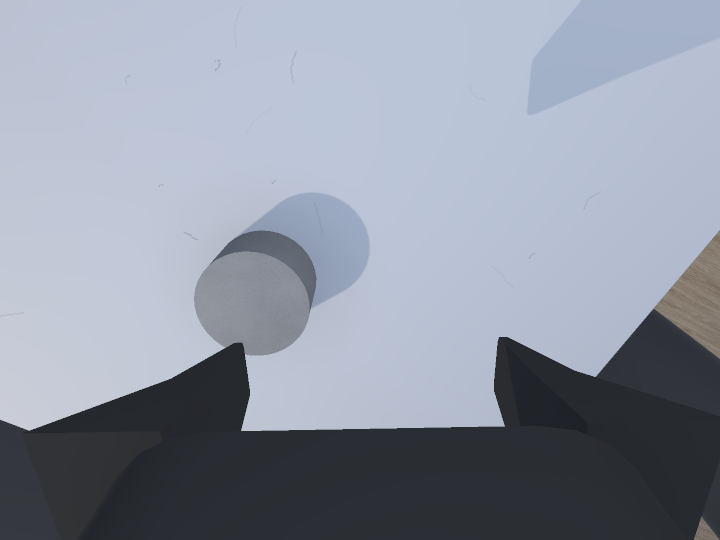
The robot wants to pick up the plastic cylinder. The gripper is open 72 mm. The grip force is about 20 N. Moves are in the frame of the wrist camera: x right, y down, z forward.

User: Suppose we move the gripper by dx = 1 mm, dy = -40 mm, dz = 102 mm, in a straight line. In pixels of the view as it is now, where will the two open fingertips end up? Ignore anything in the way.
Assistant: (297, 247) and (438, 243)

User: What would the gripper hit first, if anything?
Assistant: The plastic cylinder

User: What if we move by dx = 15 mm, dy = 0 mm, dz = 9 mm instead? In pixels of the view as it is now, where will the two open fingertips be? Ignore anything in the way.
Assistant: (301, 362) and (535, 357)

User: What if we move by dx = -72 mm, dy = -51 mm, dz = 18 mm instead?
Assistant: (41, 200) and (258, 194)

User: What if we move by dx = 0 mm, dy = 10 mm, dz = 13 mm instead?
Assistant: (256, 390) and (483, 386)
